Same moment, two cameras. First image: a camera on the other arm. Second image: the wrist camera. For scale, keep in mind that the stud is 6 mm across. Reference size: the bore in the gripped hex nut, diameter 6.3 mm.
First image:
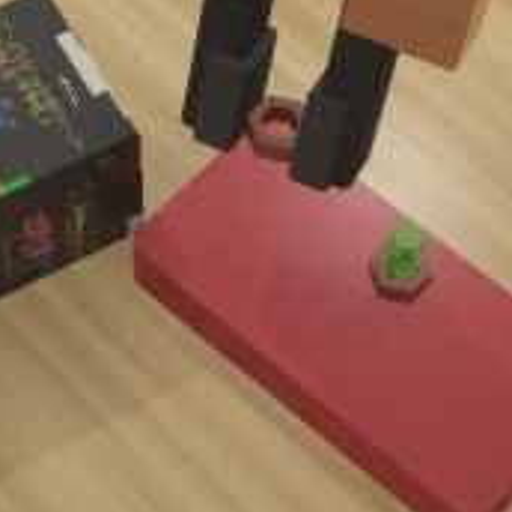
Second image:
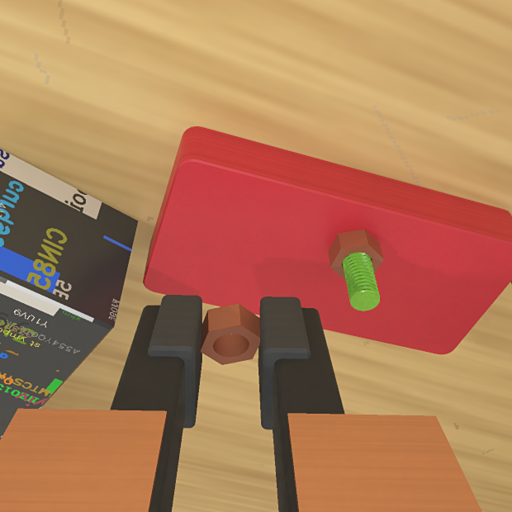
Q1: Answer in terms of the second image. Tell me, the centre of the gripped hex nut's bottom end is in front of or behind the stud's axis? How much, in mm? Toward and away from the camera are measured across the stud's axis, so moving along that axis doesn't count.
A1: In front, 6.5 mm
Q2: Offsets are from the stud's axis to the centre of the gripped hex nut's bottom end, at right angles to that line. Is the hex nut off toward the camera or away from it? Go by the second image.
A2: toward
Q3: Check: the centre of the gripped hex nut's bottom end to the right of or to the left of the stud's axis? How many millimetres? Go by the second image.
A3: Left, 25.5 mm
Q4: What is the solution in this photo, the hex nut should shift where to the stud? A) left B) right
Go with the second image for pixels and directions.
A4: B
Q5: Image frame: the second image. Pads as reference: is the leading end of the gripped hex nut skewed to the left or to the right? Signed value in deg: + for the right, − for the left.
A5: -4
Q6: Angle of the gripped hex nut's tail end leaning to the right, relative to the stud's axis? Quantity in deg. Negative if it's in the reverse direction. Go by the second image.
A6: +4
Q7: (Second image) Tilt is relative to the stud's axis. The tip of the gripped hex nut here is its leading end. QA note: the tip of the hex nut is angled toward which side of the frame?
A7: Left
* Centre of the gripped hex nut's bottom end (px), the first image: (276, 137)
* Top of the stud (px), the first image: (408, 234)
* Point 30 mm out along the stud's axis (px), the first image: (429, 137)
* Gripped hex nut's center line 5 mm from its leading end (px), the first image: (279, 121)
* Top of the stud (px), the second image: (365, 301)
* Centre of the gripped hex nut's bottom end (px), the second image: (229, 322)
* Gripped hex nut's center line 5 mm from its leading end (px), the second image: (231, 345)
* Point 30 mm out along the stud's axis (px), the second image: (396, 447)
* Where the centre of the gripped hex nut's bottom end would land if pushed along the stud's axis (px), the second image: (230, 288)
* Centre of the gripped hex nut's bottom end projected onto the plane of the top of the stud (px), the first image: (274, 163)
